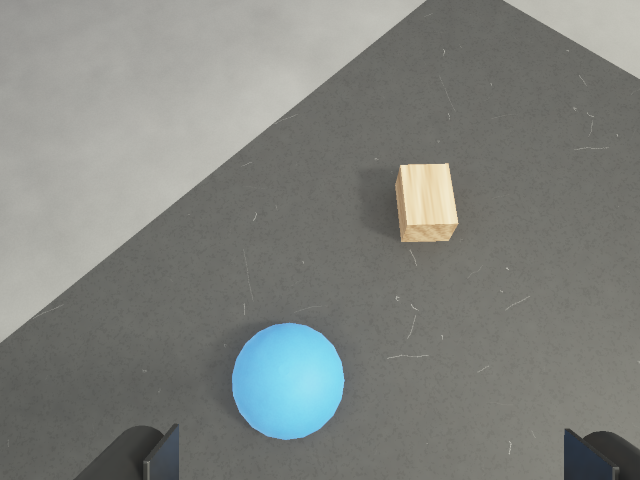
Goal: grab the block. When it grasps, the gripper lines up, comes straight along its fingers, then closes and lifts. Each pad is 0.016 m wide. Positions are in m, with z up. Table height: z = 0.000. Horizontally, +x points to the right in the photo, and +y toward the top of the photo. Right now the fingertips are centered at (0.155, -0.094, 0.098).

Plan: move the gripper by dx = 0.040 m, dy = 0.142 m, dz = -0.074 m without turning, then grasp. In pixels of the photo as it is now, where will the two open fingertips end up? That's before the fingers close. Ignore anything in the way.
(339, 138) and (513, 139)

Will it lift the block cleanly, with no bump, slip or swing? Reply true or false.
false
